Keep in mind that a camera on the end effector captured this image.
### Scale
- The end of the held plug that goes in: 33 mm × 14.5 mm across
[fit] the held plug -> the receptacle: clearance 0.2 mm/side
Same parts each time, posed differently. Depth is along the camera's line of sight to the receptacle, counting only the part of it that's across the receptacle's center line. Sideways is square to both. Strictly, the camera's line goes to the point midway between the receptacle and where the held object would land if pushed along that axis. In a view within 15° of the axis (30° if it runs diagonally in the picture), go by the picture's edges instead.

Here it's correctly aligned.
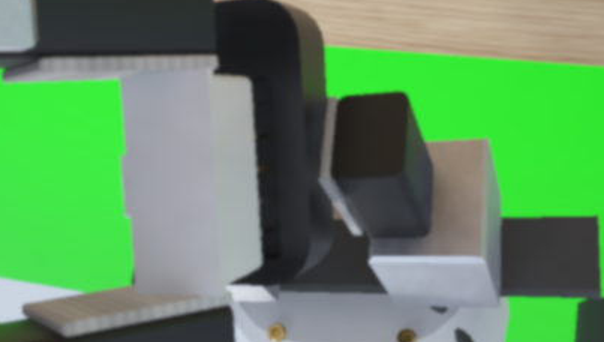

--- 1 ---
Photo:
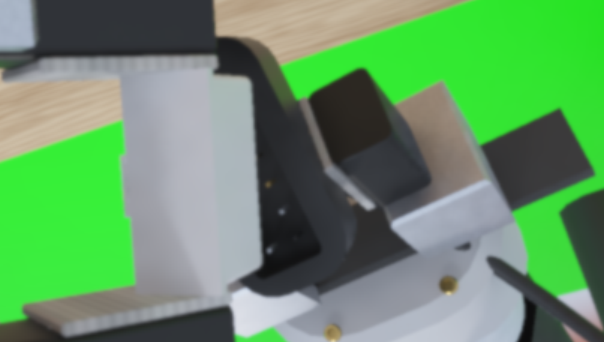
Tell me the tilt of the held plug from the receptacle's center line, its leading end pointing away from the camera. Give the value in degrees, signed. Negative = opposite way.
-4
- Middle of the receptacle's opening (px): [253, 192]
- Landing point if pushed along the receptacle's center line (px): [247, 159]

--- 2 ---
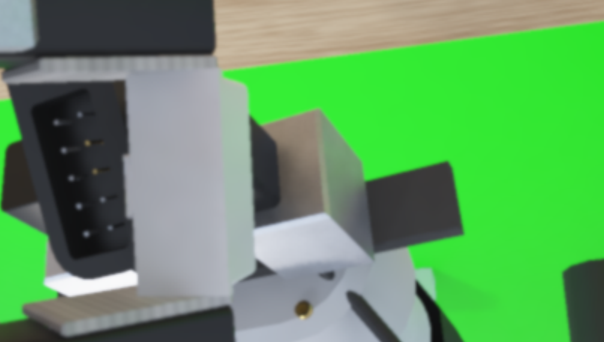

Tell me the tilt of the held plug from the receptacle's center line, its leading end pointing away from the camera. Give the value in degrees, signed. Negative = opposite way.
7
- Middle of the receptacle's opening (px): [79, 175]
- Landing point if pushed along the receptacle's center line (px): [237, 173]

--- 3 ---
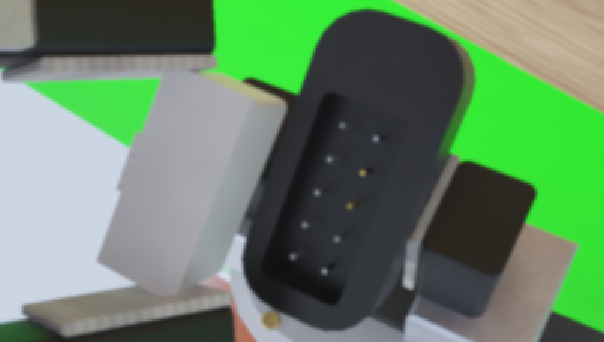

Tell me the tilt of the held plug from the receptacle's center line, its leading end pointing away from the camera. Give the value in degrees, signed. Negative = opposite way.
0
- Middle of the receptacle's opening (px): [330, 200]
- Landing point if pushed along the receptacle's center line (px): [218, 174]

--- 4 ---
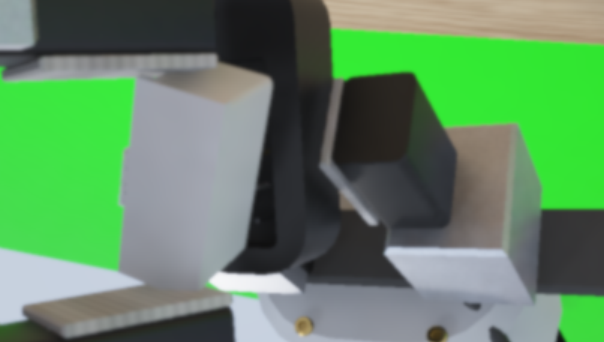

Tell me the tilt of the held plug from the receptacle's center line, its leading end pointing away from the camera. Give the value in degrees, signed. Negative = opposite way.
0
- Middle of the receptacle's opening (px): [234, 155]
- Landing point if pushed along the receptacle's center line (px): [234, 155]

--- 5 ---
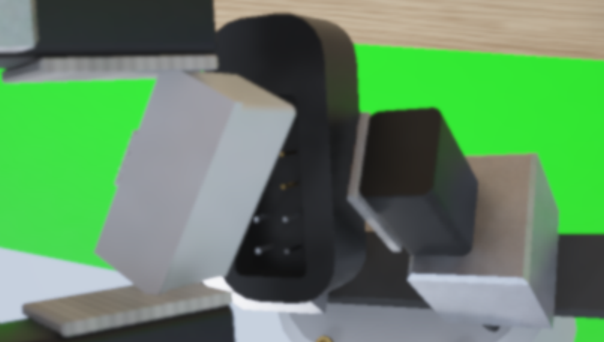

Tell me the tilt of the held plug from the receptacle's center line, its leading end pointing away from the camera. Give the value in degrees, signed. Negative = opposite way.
-5
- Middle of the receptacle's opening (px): [264, 187]
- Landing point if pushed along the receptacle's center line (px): [258, 172]
